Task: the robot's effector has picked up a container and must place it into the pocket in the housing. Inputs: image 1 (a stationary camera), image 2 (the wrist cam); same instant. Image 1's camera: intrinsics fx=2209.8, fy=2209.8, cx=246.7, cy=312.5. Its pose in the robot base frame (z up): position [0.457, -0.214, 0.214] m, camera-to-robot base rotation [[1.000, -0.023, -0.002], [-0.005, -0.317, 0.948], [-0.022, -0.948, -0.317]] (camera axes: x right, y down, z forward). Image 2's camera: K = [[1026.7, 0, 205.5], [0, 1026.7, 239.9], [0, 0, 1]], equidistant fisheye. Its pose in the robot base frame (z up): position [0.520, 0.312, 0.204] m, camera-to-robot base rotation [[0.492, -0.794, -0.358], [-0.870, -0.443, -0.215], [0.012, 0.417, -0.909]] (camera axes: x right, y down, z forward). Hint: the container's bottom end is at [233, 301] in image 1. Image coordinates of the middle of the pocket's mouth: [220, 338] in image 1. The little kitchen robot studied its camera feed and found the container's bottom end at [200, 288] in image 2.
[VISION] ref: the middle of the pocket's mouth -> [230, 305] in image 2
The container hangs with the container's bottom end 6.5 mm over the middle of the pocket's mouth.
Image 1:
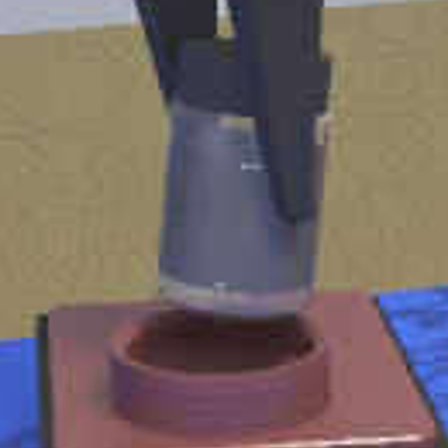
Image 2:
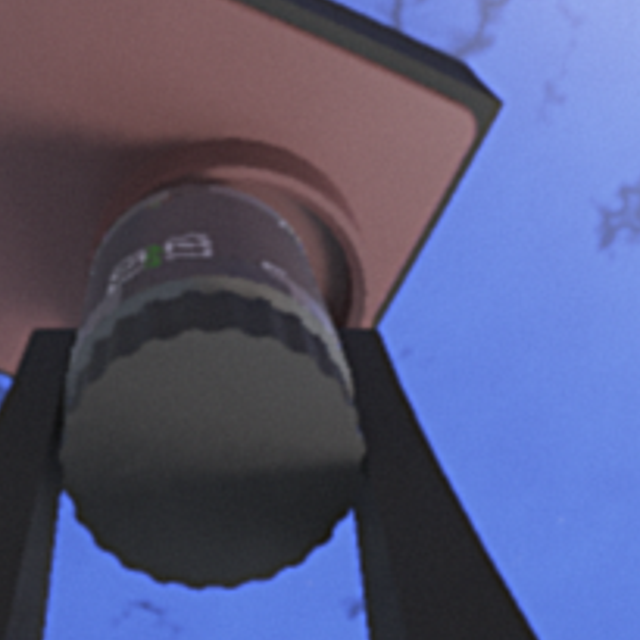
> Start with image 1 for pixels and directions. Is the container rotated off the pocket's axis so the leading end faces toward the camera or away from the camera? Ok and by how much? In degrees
Toward, 3°
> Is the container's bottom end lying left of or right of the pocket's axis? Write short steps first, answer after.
Leading end at [233, 301], pocket at [220, 338]
Gap along the axis ≈ 6.5 mm
Pushed straight in, it lands at [233, 327]
Its miss has a component of 14.3 px right
Scale that way ≈ 4.33 px/mm
Offset = 14.3 / 4.33 = 3.3 mm
Answer: Right
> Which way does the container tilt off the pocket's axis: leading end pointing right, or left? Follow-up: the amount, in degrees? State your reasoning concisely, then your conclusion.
Leading end at [233, 301]
30 mm back along its center line: [244, 175]
If it were straight, that would be at [230, 175]
The difference has a component of 14.9 px right
At about 4.39 px/mm, that's 14.9 / 4.39 = 3.4 mm
Its back end leans asin(3.4 / 30) = 7° that way, so its leading end points left
Answer: Left, 7°
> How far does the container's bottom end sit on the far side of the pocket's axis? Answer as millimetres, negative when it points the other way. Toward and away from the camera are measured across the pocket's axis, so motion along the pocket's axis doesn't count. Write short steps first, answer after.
Image 1: leading end at [233, 301], pocket at [220, 338]
Image 2: leading end at [200, 288], pocket at [230, 305]
Let g be the gap along the axis, d the offset away from image 1's camera, and s the offset to the right in image 1
s ≈ 3.3 mm
In image 1 it looks 8.6 mm out along the axis: 0.94 g + 0.33 d = 8.6
In image 2 it looks -4.7 mm across the axis (right is positive): -0.84 d + 0.54 s = -4.7
Solving: g = 6.4 mm, d = 7.7 mm
Answer: 7.7
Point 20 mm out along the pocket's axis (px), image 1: [217, 255]
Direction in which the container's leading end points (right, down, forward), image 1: [-0.09, 0.96, 0.27]
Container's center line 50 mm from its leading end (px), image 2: [210, 433]
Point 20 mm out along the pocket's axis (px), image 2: [234, 365]
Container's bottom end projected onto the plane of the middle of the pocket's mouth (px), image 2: [200, 271]
